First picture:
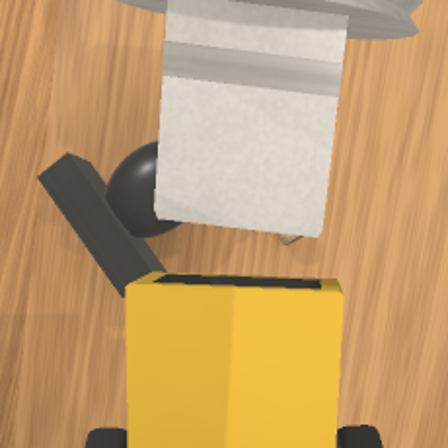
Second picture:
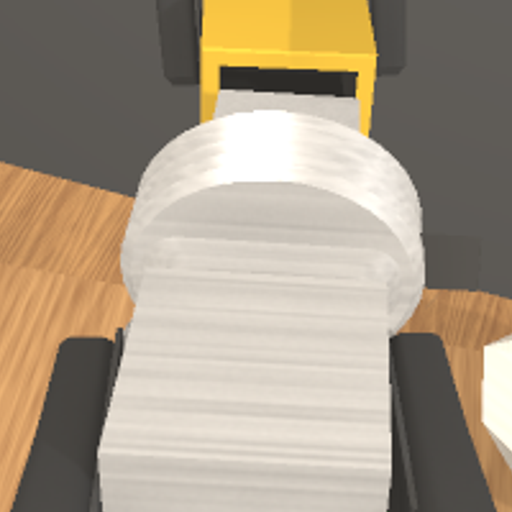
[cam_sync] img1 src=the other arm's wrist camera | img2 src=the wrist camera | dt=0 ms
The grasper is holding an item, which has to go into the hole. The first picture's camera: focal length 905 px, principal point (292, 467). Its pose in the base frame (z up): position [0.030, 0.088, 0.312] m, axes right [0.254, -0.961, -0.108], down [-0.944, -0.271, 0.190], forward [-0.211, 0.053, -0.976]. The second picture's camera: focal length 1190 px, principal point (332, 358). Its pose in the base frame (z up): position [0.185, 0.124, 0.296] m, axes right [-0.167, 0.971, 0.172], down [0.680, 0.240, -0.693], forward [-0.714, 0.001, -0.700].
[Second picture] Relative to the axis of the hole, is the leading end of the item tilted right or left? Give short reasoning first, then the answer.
Leading end at (288, 130)
50 mm back along its center line: (267, 328)
If it were straight, that would be at (300, 339)
The difference has a component of 32.2 px left
At about 8.41 px/mm, that's 32.2 / 8.41 = 3.8 mm
Its back end leans asin(3.8 / 50) = 4° that way, so its leading end points right
Final answer: right
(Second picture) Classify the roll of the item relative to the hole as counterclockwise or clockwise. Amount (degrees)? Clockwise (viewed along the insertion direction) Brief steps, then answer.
Across its leading end, its midline runs from (223, 126) to (353, 134)
Matched to the hole, that would run from (223, 125) to (352, 135)
So it's rolled about 1° counterclockwise
Final answer: 1° counterclockwise
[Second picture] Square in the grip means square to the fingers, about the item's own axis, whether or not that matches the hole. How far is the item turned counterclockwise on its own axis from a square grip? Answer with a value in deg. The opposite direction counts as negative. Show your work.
Across its leading end, its midline runs from (223, 126) to (353, 134)
Square in the fingers, that would run from (223, 127) to (353, 132)
So it's rolled about 2° clockwise
Final answer: -2
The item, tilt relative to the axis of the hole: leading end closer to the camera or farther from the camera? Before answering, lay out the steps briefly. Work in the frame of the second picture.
If it were straight, the item would be seen about 29° from end-on
It's seen about 28° from end-on
Its back end leans 29 - 28 = 1° closer to the camera, so its leading end points farther from the camera
Final answer: farther
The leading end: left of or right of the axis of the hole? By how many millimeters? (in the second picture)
0.0 mm
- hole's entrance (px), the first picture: (240, 281)
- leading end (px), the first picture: (240, 225)
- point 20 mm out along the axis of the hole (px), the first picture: (243, 118)
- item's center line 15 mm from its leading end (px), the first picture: (252, 101)
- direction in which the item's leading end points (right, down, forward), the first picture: [-0.12, 0.94, 0.31]
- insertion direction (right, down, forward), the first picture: [-0.04, 0.96, 0.29]
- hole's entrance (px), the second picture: (286, 107)
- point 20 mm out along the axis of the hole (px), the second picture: (290, 175)
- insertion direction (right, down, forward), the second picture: [-0.06, -0.65, 0.76]
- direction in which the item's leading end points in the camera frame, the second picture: [0.02, -0.62, 0.78]
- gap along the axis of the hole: 7.1 mm
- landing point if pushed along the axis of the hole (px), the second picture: (286, 107)
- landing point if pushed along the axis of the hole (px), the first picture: (239, 281)
